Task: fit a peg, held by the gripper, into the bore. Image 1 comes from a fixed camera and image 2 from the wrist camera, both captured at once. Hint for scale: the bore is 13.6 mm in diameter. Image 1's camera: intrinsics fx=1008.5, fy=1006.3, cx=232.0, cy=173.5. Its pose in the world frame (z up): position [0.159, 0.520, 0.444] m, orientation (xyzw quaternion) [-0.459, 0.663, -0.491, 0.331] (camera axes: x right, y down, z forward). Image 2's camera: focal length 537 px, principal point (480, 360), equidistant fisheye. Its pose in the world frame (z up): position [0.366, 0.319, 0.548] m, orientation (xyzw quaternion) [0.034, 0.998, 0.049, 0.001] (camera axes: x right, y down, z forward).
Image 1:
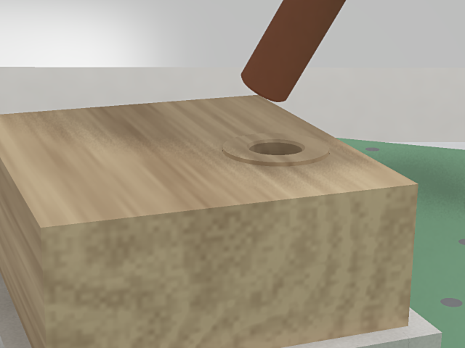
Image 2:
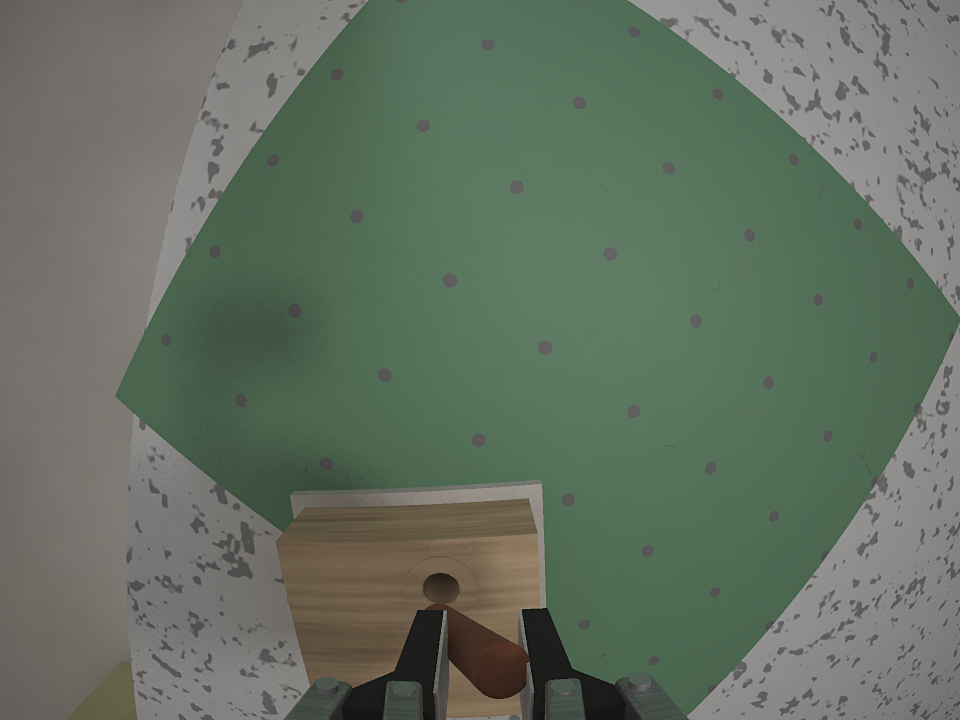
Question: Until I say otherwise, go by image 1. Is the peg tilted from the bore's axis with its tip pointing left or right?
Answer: left
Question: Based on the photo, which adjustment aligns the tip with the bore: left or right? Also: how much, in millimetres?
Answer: right, 3.8 mm
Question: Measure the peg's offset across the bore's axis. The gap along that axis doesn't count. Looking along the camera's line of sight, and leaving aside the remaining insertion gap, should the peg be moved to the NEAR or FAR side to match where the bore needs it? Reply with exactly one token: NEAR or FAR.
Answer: FAR
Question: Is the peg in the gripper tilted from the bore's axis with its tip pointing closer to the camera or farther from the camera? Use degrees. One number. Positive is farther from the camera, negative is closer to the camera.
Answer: 6.4
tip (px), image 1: (262, 89)
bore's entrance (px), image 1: (275, 146)
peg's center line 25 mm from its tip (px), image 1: (312, 3)
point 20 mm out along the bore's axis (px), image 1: (277, 70)
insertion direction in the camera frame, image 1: [-0.01, 0.95, 0.30]
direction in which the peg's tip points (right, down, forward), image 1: [-0.47, 0.80, 0.37]
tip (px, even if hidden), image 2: (438, 621)
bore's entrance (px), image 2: (441, 589)
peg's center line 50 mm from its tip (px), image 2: (473, 649)
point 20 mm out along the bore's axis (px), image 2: (437, 619)
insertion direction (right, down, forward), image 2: [0.00, -0.10, 1.00]
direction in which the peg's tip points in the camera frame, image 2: [-0.25, 0.32, 0.91]
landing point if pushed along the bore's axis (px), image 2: (441, 598)
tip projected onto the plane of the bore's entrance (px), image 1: (261, 148)
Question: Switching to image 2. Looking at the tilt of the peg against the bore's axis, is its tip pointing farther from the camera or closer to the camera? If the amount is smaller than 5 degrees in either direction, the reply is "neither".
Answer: farther
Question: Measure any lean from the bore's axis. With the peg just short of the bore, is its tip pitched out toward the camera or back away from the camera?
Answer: Back away from the camera
